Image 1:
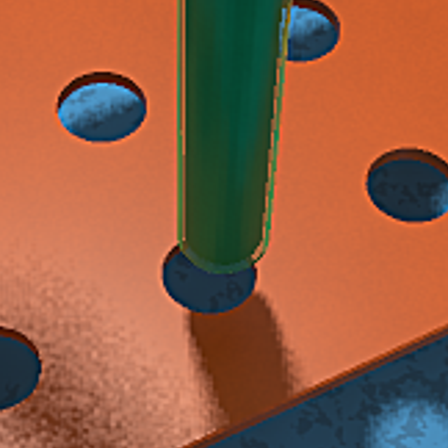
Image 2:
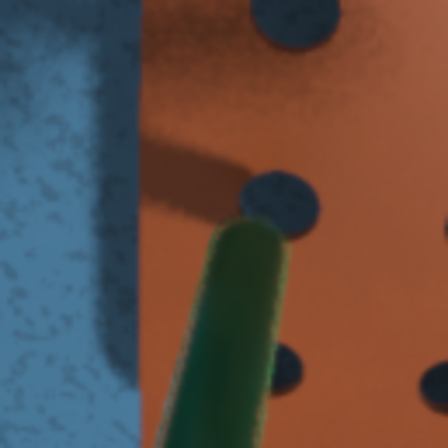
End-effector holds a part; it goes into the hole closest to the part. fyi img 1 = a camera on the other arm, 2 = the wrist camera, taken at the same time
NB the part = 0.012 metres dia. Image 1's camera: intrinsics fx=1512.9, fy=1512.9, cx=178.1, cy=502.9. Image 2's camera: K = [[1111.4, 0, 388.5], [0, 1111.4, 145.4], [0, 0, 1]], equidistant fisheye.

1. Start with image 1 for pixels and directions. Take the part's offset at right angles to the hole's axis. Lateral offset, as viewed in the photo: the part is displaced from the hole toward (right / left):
Right
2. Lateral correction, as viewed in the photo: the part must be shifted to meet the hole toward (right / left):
Left
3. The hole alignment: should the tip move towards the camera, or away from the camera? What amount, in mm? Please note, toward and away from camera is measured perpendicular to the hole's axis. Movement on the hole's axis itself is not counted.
Away, 3 mm
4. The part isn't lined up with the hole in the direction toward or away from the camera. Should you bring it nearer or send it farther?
Farther
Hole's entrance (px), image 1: (209, 273)
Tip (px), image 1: (223, 239)
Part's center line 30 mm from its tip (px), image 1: (230, 81)
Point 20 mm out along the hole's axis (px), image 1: (214, 182)
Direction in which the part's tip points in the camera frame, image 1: [0.00, 0.43, 0.90]
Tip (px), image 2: (250, 245)
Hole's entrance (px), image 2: (278, 207)
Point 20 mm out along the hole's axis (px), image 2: (265, 279)
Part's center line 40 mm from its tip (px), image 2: (212, 425)
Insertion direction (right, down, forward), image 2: [0.01, -0.46, 0.89]
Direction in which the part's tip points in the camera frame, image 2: [0.01, -0.45, 0.89]
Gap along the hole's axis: 12 mm
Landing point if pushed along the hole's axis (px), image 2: (259, 205)
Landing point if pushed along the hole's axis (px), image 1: (219, 290)
